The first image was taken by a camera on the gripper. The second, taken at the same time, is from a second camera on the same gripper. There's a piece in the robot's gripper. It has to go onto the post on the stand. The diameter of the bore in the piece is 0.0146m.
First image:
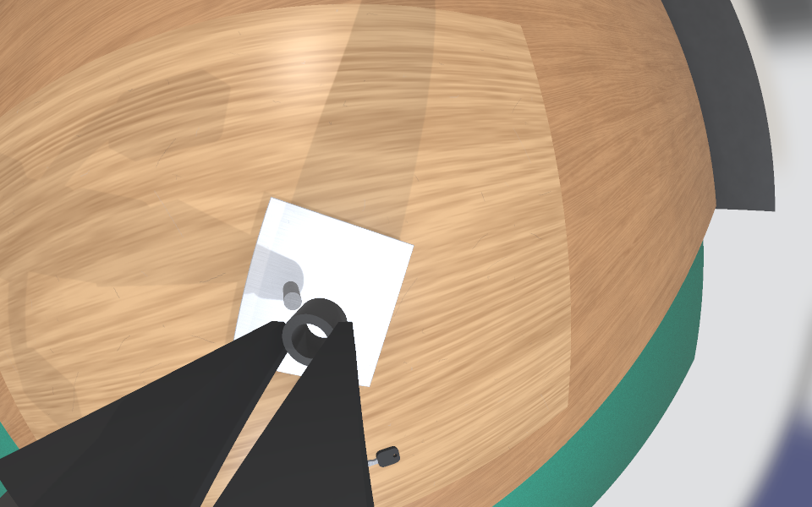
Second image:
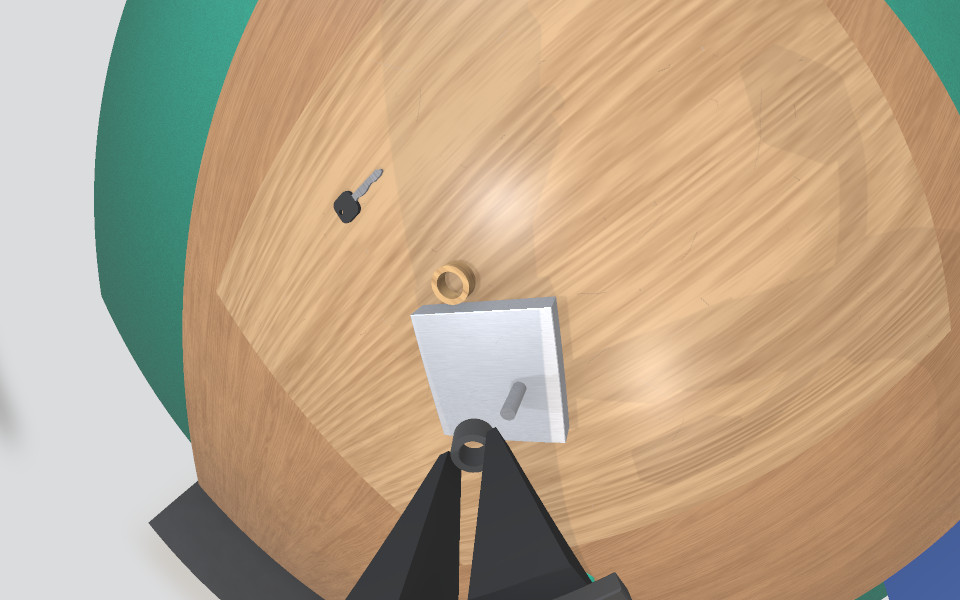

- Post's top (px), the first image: (292, 301)
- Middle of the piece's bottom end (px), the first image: (322, 322)
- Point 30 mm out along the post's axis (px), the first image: (296, 320)
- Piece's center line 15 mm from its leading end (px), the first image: (312, 337)
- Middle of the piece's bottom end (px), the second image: (474, 436)
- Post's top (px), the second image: (507, 414)
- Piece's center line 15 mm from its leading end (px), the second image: (473, 450)
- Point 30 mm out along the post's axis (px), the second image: (491, 449)
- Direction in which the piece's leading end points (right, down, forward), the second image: [0.01, -0.10, 1.00]
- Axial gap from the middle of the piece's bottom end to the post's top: 21.9 mm
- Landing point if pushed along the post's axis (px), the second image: (487, 412)
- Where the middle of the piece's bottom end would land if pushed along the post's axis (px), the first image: (316, 308)
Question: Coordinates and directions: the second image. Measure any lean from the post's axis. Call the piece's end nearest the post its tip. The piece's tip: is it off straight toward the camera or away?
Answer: Away, by 20.4°.
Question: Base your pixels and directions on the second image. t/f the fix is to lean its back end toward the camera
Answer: false
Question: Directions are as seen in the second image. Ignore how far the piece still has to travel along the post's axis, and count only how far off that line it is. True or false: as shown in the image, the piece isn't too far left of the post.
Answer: False
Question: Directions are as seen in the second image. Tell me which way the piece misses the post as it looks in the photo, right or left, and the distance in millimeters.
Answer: Left, 10.9 millimeters
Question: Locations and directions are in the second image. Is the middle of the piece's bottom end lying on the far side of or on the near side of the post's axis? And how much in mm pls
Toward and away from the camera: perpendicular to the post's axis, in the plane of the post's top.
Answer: Far side, 5.7 mm
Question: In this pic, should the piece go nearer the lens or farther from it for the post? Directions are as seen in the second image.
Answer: Nearer
